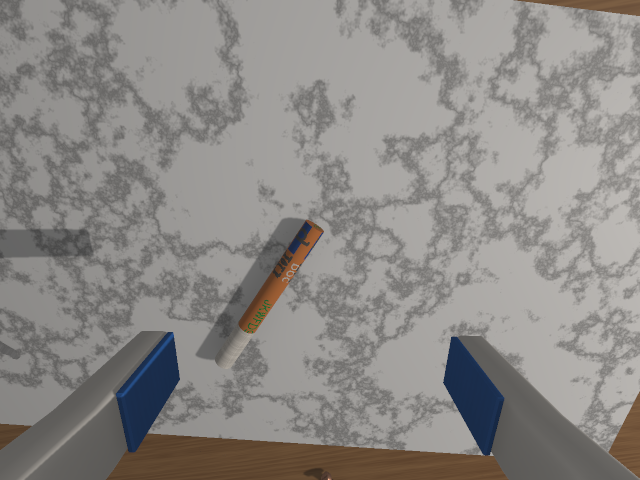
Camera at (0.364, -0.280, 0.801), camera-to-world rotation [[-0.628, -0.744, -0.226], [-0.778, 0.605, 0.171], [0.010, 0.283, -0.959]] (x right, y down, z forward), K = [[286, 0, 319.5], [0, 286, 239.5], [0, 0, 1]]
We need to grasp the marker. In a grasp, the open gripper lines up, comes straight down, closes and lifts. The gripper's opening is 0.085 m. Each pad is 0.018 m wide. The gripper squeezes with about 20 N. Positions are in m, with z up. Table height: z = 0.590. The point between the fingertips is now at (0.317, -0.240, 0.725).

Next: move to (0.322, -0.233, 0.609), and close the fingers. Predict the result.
The fingers miss it, and close on air.

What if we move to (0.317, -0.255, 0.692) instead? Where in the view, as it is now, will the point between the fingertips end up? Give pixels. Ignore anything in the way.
(342, 284)

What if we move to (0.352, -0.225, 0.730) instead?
(194, 318)

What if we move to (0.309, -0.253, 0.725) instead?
(360, 353)

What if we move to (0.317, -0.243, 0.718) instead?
(321, 338)
